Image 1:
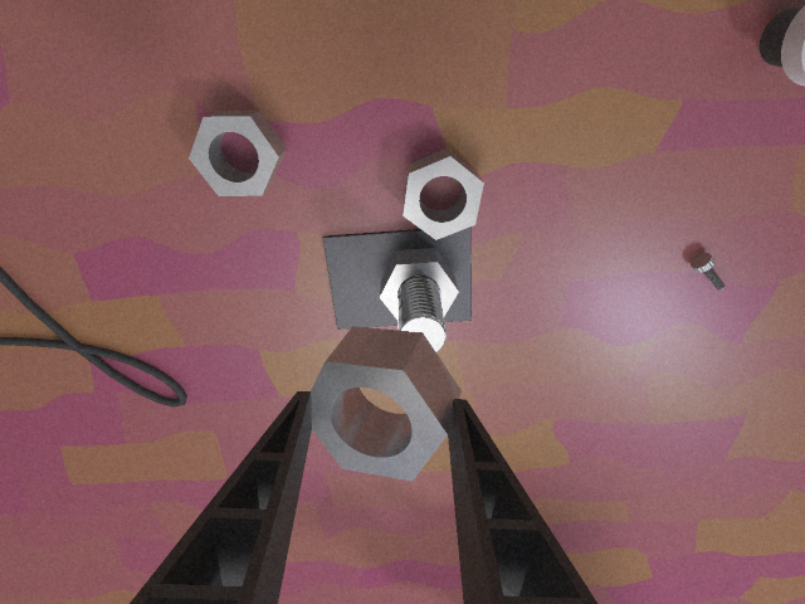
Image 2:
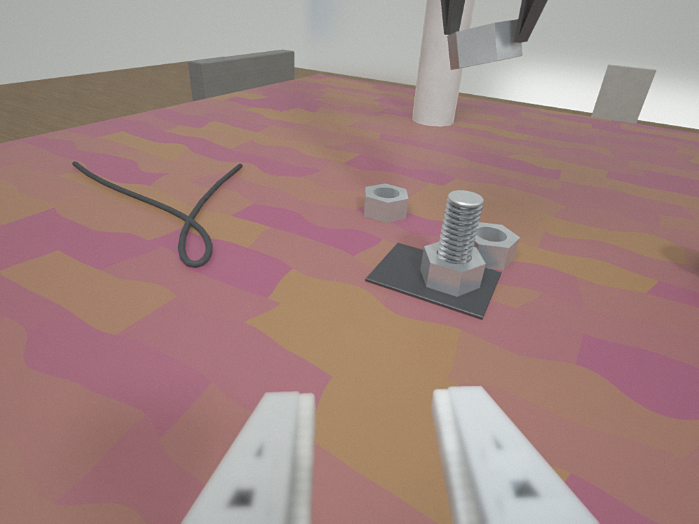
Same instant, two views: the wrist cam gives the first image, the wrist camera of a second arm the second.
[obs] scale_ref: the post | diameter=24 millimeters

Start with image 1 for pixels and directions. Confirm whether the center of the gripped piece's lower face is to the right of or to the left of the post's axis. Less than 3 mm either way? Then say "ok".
Left
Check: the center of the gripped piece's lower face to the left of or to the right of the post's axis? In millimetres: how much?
12.1 mm left
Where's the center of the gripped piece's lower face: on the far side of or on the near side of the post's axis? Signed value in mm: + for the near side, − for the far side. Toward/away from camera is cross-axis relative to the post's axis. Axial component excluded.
32.6
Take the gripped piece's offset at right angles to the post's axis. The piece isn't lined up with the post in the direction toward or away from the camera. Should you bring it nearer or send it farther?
Farther
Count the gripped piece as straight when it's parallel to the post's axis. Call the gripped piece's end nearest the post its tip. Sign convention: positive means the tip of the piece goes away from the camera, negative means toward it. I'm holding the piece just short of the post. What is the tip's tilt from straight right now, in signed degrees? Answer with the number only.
2
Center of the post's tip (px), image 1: [422, 337]
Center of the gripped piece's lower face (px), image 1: [392, 382]
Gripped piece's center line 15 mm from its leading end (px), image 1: [376, 411]
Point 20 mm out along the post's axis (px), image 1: [424, 361]
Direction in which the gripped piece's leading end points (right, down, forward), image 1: [0.29, -0.43, 0.85]
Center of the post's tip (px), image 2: [465, 196]
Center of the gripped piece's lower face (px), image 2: [485, 63]
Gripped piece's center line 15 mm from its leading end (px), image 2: [483, 37]
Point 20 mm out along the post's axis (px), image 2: [471, 167]
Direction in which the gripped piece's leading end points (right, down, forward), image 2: [0.19, 0.92, 0.35]
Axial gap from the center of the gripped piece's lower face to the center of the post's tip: 76.5 mm
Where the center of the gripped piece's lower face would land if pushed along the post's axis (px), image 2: [462, 177]
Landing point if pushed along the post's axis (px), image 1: [394, 277]
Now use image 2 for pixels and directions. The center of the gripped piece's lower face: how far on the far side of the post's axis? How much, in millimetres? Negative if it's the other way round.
34.4
